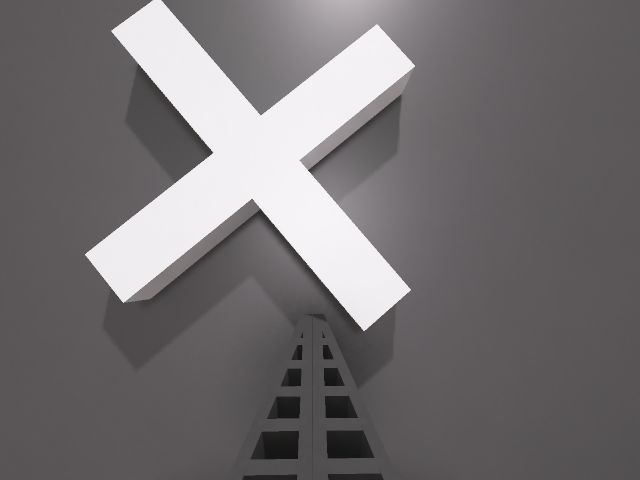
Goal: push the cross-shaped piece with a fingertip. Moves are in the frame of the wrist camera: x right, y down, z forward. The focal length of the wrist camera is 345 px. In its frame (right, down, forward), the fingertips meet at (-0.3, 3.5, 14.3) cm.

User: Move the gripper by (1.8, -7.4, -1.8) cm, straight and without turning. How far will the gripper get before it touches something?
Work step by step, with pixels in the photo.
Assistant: Path of the gripper's tip: (312, 323) to (360, 131)
Height above the table: 0.4 cm to 3.0 cm
After 1.0 cm, a finger hits the cross-shaped piece at (329, 290).
Answer: About 1.0 cm

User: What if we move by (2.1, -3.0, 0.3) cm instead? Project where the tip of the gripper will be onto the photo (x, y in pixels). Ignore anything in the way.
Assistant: (362, 250)

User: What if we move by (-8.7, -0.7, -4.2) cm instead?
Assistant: (12, 334)
